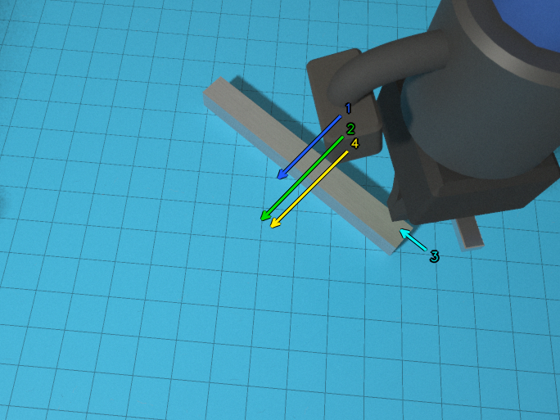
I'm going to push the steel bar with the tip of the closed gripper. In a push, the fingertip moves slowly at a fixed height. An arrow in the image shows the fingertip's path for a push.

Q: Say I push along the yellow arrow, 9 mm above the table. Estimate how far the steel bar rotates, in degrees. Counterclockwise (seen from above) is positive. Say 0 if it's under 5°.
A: -42
